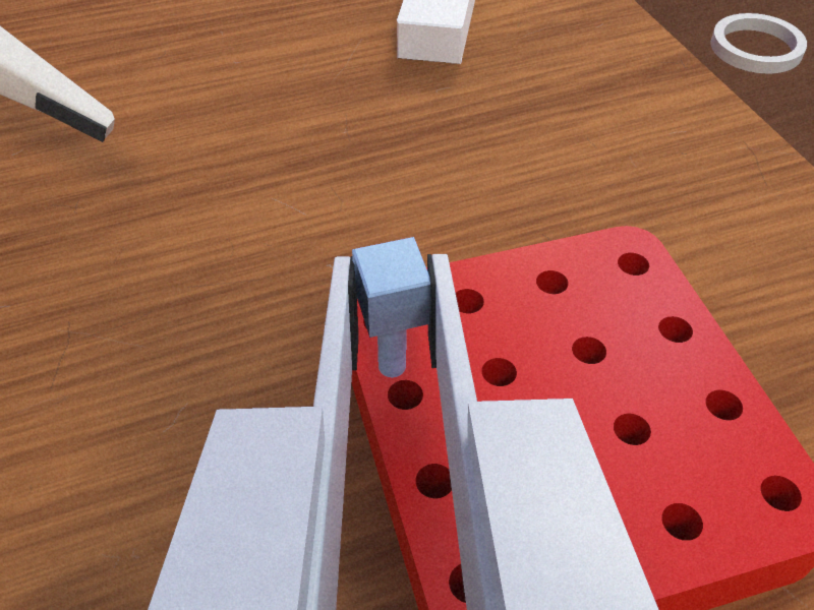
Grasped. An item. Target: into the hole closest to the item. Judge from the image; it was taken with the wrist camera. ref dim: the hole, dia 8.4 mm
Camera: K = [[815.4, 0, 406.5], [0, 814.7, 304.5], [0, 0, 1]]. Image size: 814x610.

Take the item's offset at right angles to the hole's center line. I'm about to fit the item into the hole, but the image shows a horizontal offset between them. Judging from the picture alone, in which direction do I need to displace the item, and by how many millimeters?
Right, 2.9 mm.
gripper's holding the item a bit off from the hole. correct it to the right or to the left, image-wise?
to the right
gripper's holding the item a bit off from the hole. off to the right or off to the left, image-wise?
to the left
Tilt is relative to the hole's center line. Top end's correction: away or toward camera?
away
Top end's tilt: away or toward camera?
toward
